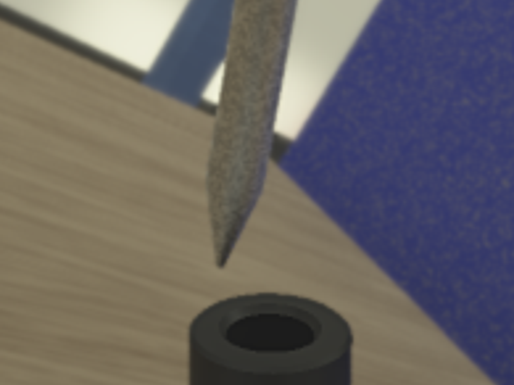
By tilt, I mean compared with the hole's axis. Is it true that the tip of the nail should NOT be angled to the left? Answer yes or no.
yes
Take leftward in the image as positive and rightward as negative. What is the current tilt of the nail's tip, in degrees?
9°
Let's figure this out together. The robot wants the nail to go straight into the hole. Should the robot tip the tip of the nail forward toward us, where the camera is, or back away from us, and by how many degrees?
Forward toward us, 2 degrees.
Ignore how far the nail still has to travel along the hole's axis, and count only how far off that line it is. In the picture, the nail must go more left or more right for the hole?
More right
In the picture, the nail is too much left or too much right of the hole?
Too much left
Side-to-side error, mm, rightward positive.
-4.8 mm
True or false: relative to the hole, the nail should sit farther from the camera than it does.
False
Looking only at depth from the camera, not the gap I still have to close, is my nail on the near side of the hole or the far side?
It's on the far side.
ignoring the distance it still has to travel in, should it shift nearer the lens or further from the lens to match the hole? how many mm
nearer the lens, 6.5 mm
